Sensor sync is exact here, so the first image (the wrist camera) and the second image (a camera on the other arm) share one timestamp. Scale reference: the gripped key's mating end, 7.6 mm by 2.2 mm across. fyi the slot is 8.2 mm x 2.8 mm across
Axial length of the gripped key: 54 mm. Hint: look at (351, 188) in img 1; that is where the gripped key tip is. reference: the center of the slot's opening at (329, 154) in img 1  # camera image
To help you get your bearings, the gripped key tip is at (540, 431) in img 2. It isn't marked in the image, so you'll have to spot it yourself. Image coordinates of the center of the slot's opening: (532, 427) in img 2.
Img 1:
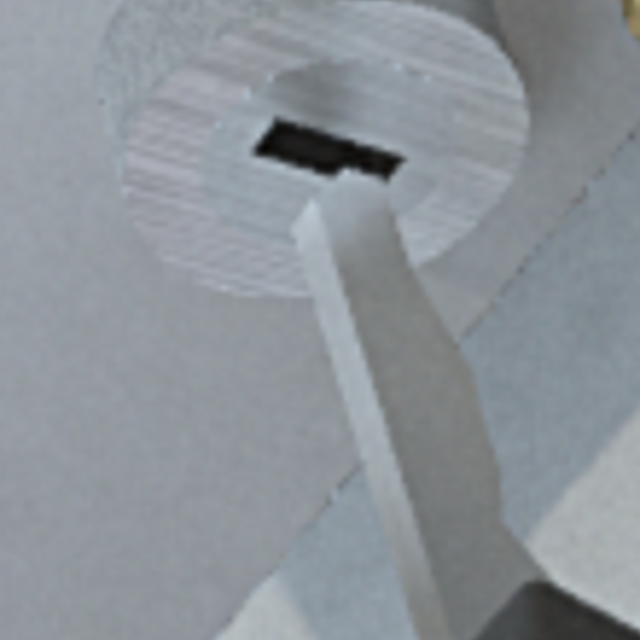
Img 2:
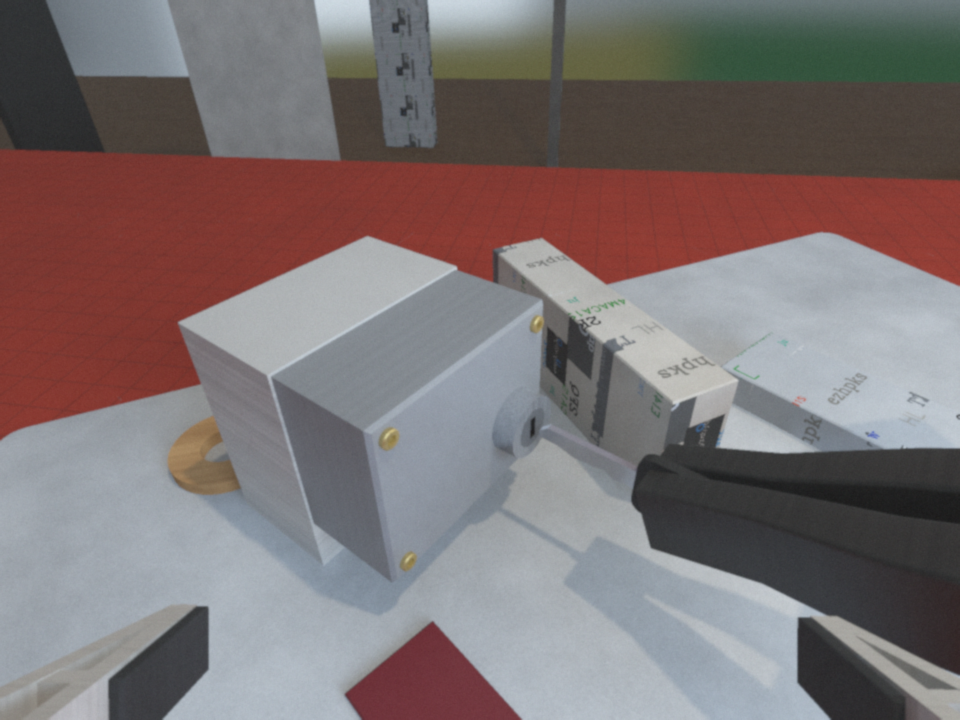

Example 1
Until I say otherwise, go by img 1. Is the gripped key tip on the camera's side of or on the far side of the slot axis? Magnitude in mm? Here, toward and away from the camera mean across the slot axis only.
Camera's side, 0.1 mm
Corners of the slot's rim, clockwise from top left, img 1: (276, 116), (407, 156), (379, 191), (249, 153)
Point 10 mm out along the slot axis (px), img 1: (370, 291)
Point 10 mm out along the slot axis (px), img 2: (559, 440)
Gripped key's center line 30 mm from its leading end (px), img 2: (627, 474)
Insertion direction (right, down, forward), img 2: [-0.79, -0.34, 0.51]
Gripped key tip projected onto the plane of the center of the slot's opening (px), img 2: (533, 427)
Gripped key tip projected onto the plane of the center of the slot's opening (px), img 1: (339, 150)
